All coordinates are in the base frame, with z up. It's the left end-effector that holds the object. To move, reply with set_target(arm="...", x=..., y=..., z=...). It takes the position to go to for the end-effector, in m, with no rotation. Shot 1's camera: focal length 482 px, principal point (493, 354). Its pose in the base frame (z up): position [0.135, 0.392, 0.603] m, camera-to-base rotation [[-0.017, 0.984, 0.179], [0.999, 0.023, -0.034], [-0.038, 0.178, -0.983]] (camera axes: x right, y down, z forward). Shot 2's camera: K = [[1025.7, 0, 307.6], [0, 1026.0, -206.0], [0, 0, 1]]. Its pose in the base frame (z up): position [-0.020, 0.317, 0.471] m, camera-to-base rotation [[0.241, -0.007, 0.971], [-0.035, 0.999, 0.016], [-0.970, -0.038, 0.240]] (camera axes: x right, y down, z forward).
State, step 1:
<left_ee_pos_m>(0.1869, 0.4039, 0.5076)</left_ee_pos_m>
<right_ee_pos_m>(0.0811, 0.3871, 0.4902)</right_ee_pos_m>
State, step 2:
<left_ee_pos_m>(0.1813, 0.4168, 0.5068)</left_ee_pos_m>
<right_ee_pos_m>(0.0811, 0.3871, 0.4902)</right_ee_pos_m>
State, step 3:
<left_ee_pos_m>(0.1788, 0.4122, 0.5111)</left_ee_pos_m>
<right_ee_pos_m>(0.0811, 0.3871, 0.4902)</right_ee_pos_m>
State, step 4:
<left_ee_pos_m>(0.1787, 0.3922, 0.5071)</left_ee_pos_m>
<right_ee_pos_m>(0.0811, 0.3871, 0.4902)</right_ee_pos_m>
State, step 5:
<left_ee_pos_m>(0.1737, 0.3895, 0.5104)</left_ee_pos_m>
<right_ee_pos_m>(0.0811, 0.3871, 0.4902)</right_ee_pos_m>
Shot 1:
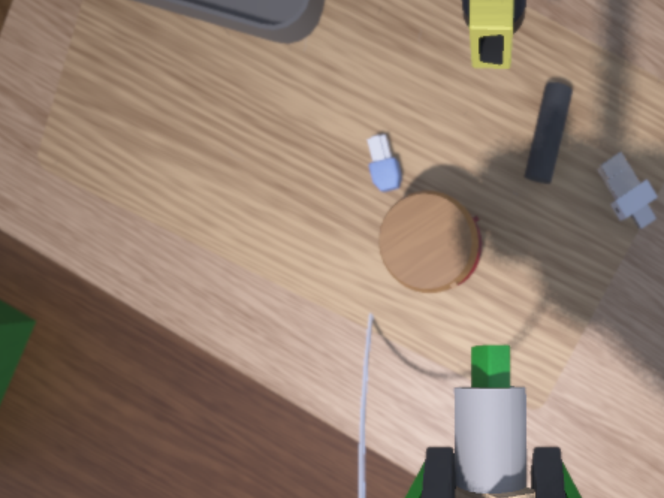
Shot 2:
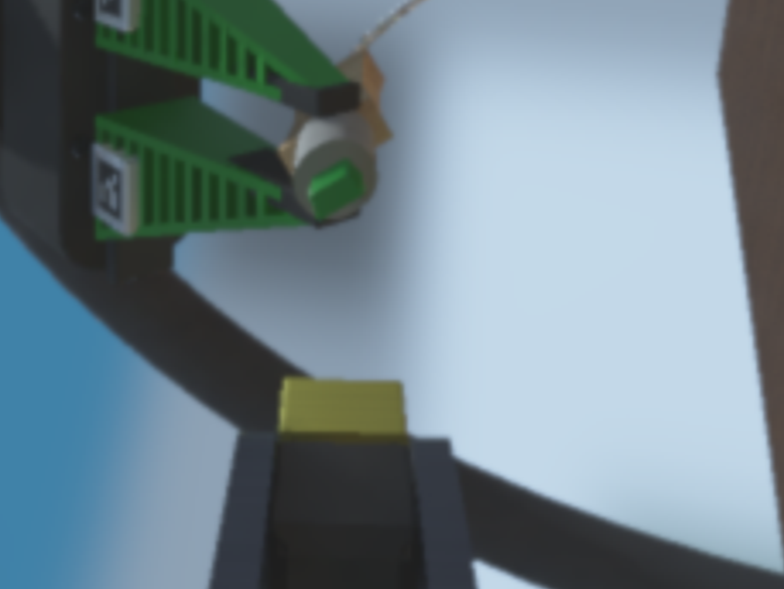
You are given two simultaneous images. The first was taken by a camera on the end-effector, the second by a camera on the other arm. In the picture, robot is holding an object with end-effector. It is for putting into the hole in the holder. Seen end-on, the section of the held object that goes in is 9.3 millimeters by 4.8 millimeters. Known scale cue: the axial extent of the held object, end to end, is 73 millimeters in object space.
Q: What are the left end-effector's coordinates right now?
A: (0.1737, 0.3895, 0.5104)
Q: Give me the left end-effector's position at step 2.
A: (0.1813, 0.4168, 0.5068)
